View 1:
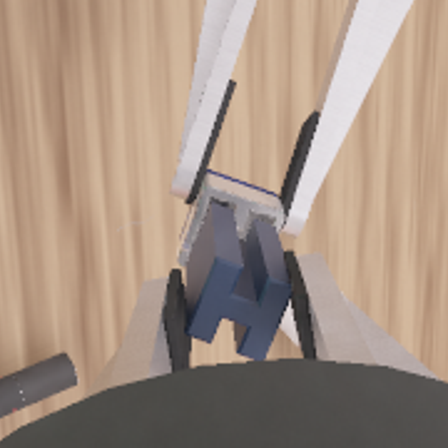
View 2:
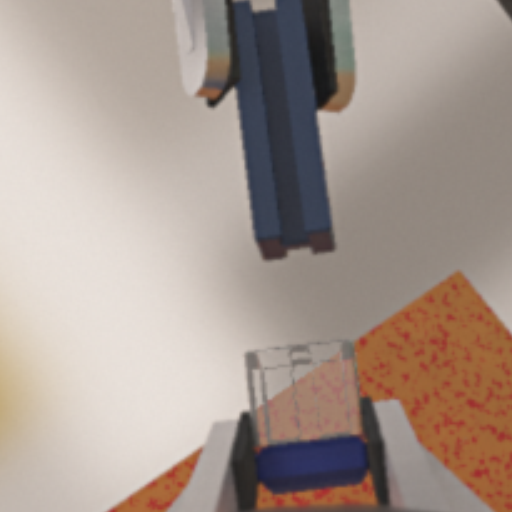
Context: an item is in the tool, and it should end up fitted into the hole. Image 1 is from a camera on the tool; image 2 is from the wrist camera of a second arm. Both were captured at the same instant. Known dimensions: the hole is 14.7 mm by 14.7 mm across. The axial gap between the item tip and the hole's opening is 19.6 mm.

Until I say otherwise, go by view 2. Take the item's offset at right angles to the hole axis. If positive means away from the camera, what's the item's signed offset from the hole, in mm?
-2.8 mm
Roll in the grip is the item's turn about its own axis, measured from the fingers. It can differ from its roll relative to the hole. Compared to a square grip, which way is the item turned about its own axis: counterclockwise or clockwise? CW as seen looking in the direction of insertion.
Clockwise
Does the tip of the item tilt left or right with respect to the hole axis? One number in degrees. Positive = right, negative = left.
1
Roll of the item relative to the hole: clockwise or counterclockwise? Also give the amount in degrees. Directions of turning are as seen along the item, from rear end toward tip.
Clockwise, 2°
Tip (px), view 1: [230, 245]
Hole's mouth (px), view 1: [231, 239]
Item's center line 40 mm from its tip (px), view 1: [238, 300]
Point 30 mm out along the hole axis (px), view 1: [234, 273]
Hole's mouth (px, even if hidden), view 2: [300, 355]
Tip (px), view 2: [296, 247]
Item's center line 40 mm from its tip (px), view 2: [270, 45]
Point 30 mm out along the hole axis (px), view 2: [282, 199]
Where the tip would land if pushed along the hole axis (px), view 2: [309, 351]
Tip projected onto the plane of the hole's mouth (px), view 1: [228, 224]
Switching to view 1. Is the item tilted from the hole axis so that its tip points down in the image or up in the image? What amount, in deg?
0°
